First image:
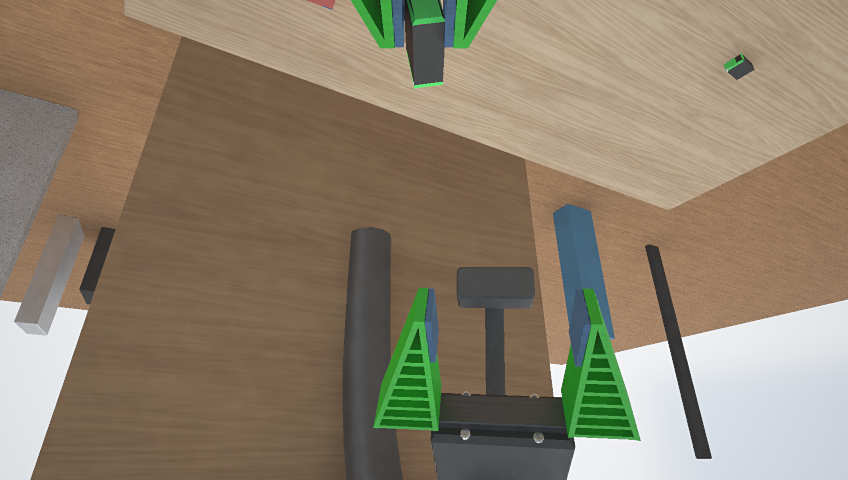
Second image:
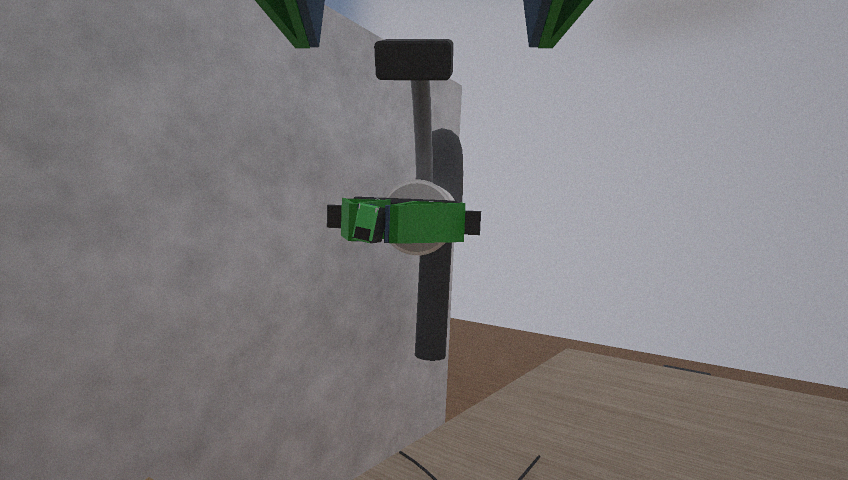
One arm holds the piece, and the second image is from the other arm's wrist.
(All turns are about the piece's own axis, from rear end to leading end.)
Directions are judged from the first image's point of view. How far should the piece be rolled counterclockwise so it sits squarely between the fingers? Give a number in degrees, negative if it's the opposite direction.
-10
